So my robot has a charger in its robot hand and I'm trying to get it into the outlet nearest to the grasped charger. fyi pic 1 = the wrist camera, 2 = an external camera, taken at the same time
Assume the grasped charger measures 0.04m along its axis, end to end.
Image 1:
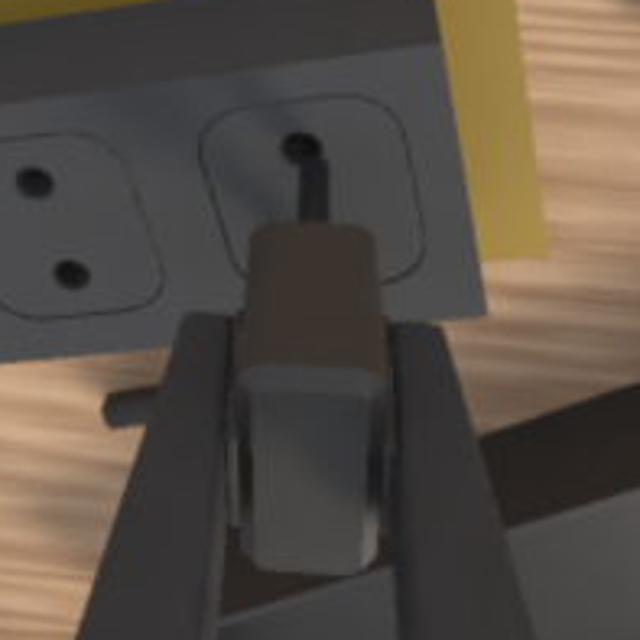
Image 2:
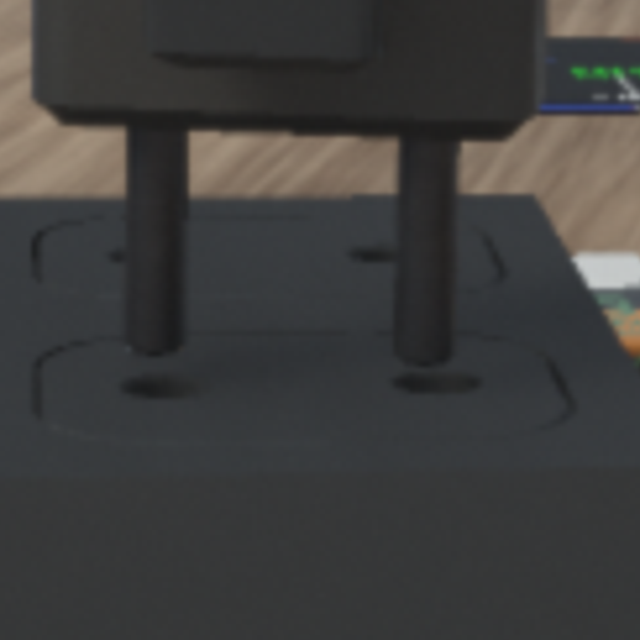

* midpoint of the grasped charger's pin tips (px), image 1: (313, 215)
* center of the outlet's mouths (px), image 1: (313, 199)
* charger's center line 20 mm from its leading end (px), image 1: (311, 331)
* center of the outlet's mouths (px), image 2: (302, 384)
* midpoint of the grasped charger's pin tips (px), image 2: (289, 355)
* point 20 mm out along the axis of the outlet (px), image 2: (306, 105)
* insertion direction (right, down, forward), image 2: [-0.03, 0.99, 0.15]
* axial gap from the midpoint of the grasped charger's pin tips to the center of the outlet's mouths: 2 mm
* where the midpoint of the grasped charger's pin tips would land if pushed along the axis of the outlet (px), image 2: (289, 384)
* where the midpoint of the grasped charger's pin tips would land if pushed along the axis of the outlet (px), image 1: (313, 204)
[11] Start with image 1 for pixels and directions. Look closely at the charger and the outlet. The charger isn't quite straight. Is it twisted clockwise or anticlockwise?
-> clockwise
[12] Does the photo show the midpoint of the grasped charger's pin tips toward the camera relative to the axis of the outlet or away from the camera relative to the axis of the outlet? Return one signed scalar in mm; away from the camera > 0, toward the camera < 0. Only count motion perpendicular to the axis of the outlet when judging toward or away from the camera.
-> 1
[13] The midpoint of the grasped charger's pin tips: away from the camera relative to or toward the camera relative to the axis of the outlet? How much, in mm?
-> 1 mm away
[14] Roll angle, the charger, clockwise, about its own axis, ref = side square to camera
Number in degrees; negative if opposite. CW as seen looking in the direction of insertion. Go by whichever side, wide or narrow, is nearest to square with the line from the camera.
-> 0
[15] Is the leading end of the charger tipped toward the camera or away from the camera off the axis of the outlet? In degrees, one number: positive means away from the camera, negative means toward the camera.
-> 0
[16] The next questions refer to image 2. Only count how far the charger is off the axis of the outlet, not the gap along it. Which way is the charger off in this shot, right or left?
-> It's off to the left.
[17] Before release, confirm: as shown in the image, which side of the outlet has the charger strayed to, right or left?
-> Left
